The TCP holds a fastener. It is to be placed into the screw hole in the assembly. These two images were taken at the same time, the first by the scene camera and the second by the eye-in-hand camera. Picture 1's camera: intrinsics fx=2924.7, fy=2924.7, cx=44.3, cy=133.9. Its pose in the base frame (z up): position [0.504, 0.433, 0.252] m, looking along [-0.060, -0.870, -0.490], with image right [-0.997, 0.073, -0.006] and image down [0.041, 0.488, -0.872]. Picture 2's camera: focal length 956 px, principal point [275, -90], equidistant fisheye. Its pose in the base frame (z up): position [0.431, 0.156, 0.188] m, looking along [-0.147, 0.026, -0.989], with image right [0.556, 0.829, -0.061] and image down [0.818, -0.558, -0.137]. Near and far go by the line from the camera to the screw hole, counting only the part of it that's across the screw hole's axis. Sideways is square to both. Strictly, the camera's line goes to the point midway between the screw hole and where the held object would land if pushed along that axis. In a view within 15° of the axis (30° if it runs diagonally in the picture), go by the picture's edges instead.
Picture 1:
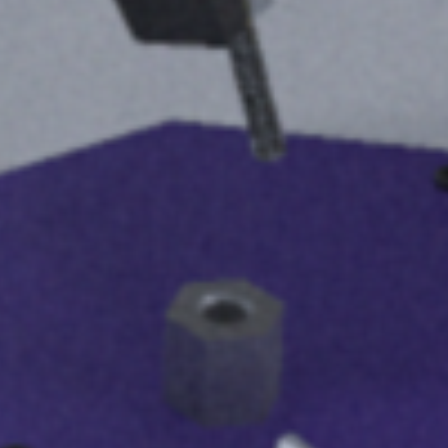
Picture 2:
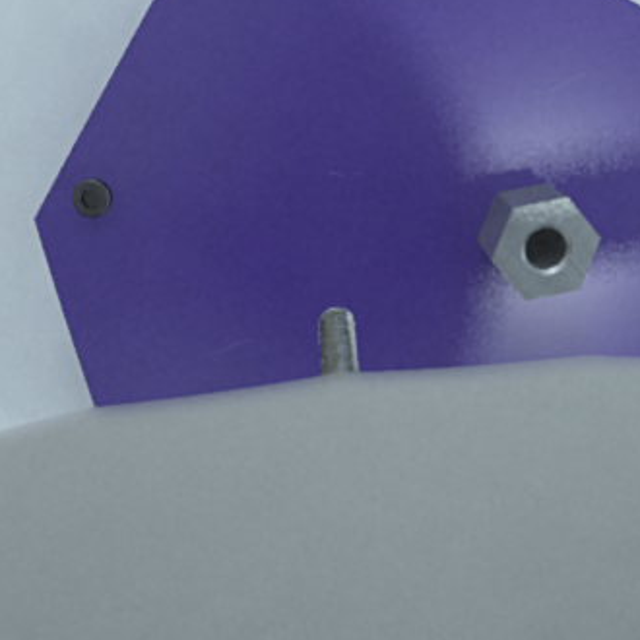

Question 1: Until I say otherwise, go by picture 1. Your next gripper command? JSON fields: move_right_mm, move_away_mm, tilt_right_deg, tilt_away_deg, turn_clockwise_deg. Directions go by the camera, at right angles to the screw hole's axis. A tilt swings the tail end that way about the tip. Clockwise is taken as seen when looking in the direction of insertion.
{"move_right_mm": -4.7, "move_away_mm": -25.1, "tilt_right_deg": 15, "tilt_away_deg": -5, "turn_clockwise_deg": 0}
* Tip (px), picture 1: [271, 154]
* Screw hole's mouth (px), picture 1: [224, 309]
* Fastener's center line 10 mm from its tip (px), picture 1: [251, 77]
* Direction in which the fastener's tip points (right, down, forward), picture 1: [0.26, 0.89, 0.37]
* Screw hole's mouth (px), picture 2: [546, 249]
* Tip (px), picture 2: [336, 321]
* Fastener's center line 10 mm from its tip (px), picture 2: [339, 372]
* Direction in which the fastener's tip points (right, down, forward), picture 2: [0.03, -0.14, 0.99]
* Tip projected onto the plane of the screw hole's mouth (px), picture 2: [336, 307]
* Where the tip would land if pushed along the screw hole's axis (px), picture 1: [269, 195]

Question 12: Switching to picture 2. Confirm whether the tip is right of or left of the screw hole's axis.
Left
